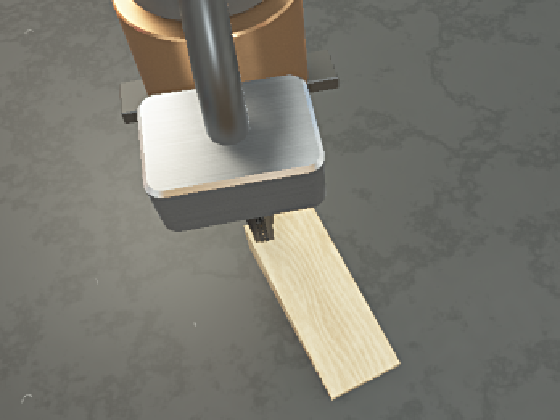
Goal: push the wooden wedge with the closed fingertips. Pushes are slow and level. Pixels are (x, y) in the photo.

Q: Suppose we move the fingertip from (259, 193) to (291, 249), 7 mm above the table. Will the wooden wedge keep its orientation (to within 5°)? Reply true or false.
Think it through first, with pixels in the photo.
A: In the photo, it goes mostly down.
The center of mass is at (308, 277).
The push's line passes through the center of mass.
Pushing down, through the center of mass, slides it with almost no turn.
Answer: true
